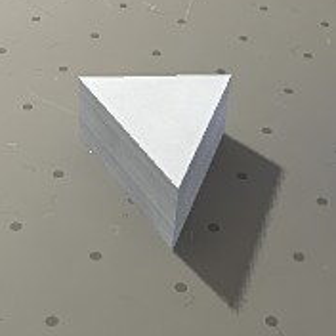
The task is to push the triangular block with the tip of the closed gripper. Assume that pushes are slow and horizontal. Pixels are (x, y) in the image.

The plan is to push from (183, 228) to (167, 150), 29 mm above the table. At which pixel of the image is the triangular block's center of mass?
(160, 140)

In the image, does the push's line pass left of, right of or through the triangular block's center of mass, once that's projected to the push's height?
Through it

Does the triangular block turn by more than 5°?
No
